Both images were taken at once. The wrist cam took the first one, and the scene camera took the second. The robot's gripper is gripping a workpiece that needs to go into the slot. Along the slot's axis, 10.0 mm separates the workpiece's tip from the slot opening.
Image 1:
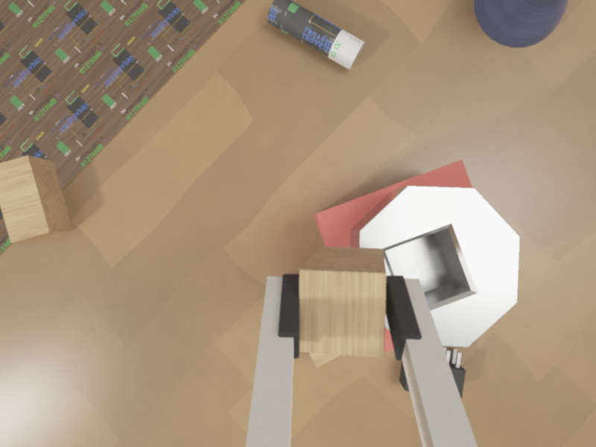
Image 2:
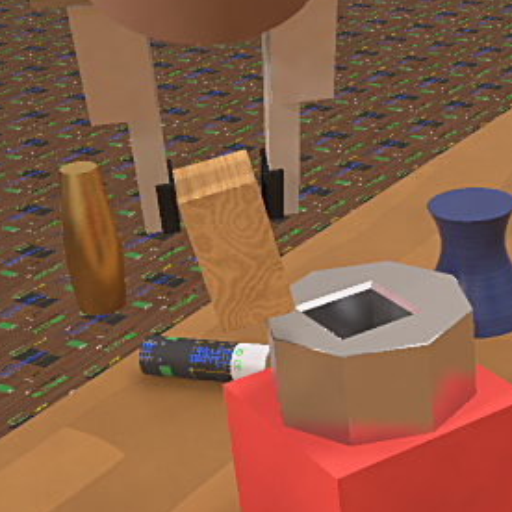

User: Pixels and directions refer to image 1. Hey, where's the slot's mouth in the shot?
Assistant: (429, 271)
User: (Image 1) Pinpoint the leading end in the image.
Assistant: (350, 277)
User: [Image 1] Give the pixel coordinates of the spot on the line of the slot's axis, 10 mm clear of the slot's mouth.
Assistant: (436, 273)
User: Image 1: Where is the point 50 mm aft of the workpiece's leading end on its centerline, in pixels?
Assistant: (342, 308)
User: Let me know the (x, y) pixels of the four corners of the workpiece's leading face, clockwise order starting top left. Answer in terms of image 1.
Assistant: (321, 246), (382, 248), (381, 309), (320, 305)
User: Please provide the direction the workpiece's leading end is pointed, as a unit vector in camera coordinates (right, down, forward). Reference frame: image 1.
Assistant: [0.19, -0.08, 0.98]
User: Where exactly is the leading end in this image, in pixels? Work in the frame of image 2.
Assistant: (254, 303)
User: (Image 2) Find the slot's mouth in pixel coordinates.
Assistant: (357, 308)
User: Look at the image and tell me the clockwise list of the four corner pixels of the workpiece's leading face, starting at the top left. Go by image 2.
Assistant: (214, 296), (284, 275), (296, 310), (222, 333)
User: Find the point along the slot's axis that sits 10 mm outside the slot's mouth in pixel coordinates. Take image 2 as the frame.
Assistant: (355, 285)
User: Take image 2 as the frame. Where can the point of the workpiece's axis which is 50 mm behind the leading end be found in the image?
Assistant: (216, 188)
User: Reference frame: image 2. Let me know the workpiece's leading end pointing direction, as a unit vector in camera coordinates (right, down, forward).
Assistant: [0.17, 0.82, 0.54]
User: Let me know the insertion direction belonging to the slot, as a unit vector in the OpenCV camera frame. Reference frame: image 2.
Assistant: [0.03, 0.90, 0.44]
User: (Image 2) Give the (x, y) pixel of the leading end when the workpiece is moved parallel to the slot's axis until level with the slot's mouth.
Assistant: (257, 327)
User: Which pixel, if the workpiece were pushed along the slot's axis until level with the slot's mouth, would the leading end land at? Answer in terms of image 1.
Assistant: (348, 274)
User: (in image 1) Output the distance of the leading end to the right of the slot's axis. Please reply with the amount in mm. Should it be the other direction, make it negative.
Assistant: -39
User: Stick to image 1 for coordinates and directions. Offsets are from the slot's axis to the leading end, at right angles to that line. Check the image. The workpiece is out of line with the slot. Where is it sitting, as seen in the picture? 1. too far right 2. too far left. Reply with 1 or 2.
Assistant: 2
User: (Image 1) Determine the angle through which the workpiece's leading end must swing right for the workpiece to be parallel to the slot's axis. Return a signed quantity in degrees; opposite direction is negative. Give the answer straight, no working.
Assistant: -10
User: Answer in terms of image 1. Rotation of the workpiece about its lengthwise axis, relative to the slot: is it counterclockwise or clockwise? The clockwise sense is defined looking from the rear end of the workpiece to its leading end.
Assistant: clockwise
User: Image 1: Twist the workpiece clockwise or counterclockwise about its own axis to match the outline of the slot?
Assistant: counterclockwise
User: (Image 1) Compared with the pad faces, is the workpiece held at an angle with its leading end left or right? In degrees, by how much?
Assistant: right, 10°
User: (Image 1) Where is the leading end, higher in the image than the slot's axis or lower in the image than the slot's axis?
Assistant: lower
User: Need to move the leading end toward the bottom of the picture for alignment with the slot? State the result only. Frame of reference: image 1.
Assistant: no
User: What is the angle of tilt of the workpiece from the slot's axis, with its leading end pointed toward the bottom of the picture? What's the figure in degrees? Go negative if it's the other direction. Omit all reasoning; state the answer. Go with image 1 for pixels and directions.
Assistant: -4
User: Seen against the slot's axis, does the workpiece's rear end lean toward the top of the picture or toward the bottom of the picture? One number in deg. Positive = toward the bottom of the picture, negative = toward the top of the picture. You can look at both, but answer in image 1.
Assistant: 4
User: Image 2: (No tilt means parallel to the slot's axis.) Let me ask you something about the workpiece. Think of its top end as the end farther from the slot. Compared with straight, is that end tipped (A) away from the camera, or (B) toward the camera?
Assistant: B
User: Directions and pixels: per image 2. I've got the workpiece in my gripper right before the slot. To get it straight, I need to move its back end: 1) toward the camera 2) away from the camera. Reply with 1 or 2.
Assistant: 2
